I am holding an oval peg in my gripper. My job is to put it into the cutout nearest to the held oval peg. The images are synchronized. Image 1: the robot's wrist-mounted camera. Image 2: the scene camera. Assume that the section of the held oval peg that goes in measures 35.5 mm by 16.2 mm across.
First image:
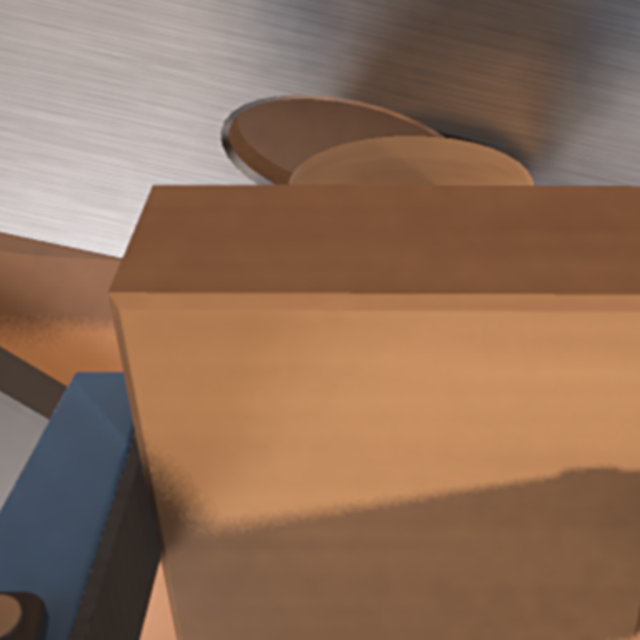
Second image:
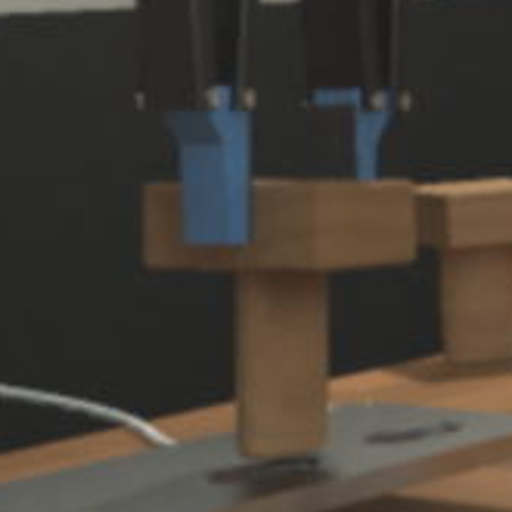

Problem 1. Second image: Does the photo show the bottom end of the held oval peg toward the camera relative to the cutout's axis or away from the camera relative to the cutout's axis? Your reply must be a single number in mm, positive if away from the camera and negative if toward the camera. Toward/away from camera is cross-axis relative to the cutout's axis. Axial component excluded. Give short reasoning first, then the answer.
The second image: tip at [283, 451], cutout at [257, 470]
The first image: tip at [411, 183], cutout at [348, 160]
Let g be the gap along the axis, d the offset away from the second image's camera, and s the offset to the right in the second image
s ≈ 6.7 mm
In the second image it looks 4.4 mm out along the axis: 0.98 g + 0.18 d = 4.4
In the first image it looks 0.7 mm out along the axis: 0.45 g - 0.67 d + 0.59 s = 0.7
Solving: g = 3.2 mm, d = 7.0 mm
Answer: 7.0

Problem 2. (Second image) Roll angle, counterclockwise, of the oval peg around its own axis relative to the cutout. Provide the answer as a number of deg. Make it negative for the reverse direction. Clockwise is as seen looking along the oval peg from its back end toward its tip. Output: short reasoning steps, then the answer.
Across its tip, its midline runs from [260, 449] to [306, 453]
Matched to the cutout, that would run from [263, 449] to [303, 453]
So it's rolled about 12° counterclockwise
Answer: 12

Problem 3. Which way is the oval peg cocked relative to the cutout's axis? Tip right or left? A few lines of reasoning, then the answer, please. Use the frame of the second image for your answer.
Tip at [283, 451]
50 mm back along its center line: [281, 253]
If it were straight, that would be at [272, 254]
The difference has a component of 9.4 px right
At about 3.96 px/mm, that's 9.4 / 3.96 = 2.4 mm
Its back end leans asin(2.4 / 50) = 3° that way, so its tip points left
Answer: Left

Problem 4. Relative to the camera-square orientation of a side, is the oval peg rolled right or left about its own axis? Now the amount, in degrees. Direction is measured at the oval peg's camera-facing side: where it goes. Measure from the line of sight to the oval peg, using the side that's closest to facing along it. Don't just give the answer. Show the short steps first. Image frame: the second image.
Across its tip, its midline runs from [260, 449] to [306, 453]
Square to the camera, that would run from [256, 451] to [310, 451]
So it's rolled about 32° left
Answer: 32° left

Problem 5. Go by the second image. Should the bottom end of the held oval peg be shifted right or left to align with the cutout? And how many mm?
6.7 mm left

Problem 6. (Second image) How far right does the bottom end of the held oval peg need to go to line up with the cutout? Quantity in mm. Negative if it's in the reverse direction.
-6.7

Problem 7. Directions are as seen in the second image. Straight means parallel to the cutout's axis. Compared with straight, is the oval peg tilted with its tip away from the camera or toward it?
It's tilted with its tip toward the camera.

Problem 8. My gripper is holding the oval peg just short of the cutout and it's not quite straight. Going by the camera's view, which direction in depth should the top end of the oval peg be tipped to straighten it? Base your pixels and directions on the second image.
Toward the camera
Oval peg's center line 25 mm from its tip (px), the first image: [409, 276]
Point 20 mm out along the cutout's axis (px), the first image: [330, 226]
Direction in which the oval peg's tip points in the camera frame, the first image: [0.01, -0.60, 0.80]
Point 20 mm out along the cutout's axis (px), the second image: [253, 390]
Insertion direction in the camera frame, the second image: [0.06, 1.00, -0.01]
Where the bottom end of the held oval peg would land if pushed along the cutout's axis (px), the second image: [284, 464]
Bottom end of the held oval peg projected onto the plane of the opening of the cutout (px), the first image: [412, 174]
